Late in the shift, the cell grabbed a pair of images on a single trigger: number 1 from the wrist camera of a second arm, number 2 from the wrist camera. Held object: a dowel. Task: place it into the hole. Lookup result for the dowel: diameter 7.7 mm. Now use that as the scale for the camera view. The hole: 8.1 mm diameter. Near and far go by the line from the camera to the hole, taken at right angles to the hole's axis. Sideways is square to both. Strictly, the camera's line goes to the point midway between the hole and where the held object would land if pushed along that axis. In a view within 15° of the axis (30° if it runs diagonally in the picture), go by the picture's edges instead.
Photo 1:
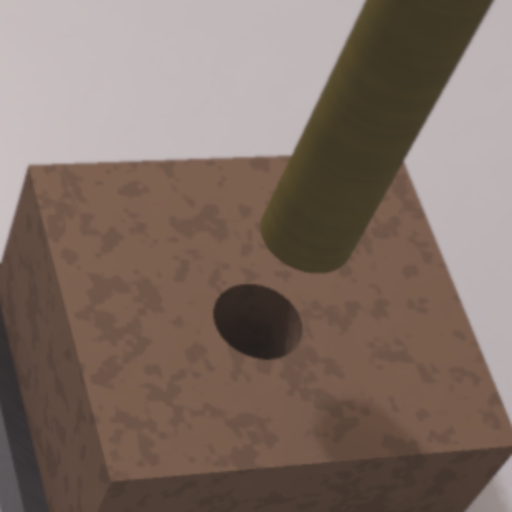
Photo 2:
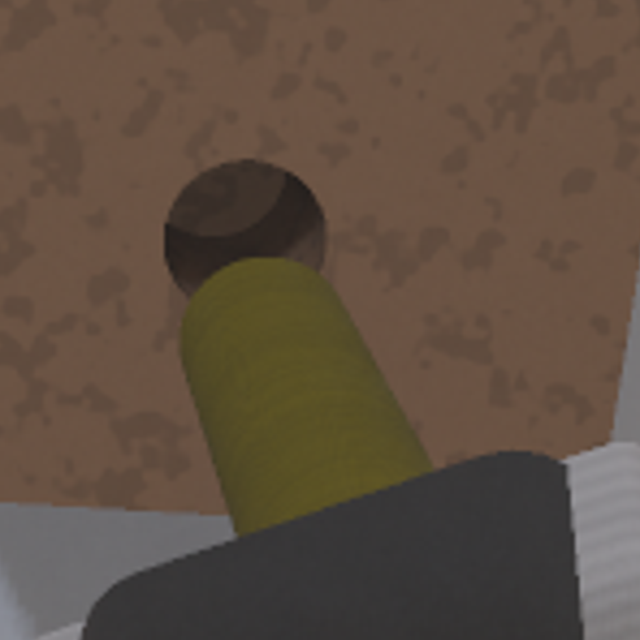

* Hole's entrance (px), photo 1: (258, 321)
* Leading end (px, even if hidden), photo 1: (303, 240)
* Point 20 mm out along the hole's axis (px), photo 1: (335, 171)
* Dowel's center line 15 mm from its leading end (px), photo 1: (370, 112)
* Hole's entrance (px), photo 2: (245, 241)
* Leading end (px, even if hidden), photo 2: (263, 336)
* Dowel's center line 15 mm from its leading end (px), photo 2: (309, 442)
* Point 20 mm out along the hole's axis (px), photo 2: (297, 361)
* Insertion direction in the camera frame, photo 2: [-0.16, -0.40, 0.90]
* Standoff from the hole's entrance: 12.7 mm
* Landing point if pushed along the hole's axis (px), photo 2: (233, 262)
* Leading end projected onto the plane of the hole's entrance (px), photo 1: (256, 331)
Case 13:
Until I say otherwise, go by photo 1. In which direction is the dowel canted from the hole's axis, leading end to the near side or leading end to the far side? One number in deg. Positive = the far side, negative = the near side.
-1
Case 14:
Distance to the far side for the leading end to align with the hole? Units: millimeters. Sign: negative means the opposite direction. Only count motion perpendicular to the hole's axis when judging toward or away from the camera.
1.2
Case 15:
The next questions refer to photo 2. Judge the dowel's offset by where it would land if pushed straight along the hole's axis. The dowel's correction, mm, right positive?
0.9 mm
